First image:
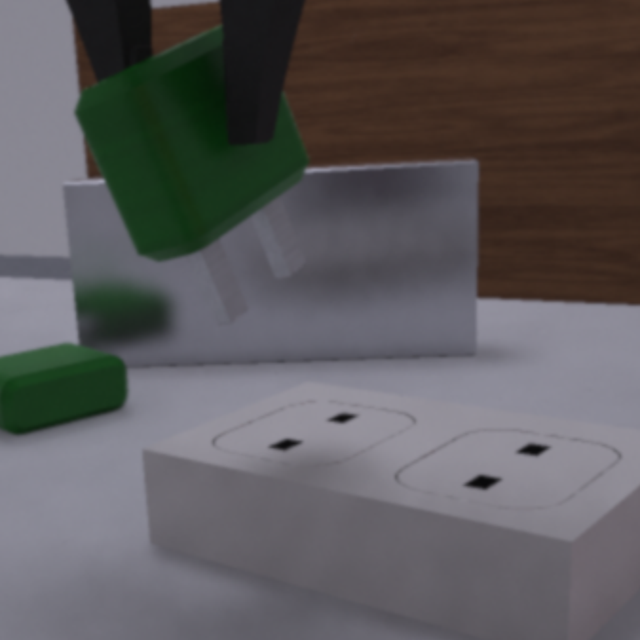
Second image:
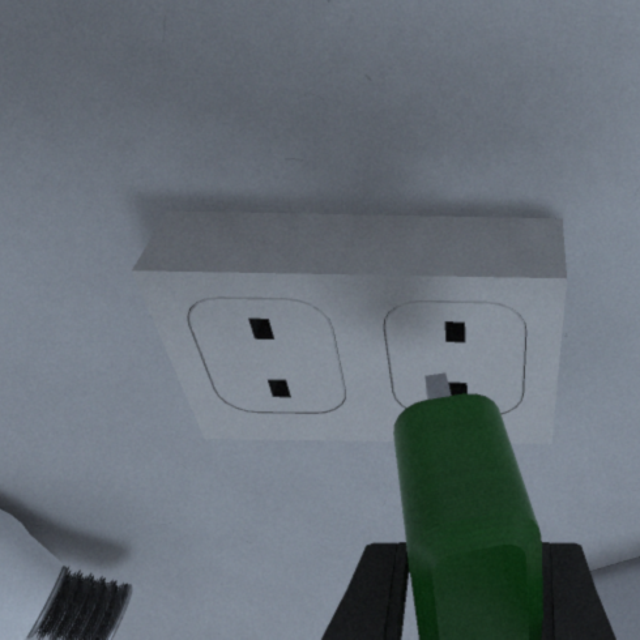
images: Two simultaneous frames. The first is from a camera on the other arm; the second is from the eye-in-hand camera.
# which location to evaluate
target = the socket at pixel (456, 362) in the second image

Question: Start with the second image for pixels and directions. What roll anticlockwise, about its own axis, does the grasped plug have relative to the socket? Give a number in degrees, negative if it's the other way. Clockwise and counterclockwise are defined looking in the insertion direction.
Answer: 1
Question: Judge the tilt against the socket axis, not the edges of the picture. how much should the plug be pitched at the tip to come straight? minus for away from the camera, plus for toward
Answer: +16°
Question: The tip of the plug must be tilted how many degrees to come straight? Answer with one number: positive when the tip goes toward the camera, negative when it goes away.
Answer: +16°
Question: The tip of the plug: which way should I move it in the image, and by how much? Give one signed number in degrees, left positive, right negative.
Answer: -11°
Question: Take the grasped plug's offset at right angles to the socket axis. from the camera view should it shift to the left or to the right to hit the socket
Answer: to the right
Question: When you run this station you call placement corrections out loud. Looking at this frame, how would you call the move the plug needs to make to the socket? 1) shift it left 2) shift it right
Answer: 2
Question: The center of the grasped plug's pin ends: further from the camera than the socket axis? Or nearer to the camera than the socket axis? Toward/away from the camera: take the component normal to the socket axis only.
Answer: Nearer
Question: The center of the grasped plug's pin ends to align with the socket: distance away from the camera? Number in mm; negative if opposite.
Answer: 17.0
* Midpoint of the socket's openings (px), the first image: (315, 430)
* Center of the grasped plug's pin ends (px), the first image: (263, 294)
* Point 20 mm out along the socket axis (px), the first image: (312, 342)
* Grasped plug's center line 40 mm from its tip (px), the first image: (184, 102)
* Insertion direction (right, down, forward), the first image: [0.06, 0.95, 0.31]
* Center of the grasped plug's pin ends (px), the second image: (440, 431)
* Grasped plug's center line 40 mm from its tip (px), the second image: (474, 592)
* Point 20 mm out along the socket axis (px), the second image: (451, 428)
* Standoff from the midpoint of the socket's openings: 33.6 mm
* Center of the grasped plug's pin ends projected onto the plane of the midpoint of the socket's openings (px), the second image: (451, 313)
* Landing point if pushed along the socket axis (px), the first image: (270, 452)
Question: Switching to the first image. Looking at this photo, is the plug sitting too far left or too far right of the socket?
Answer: It's sitting too far left.
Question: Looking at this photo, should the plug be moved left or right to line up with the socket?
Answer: It should be moved right.
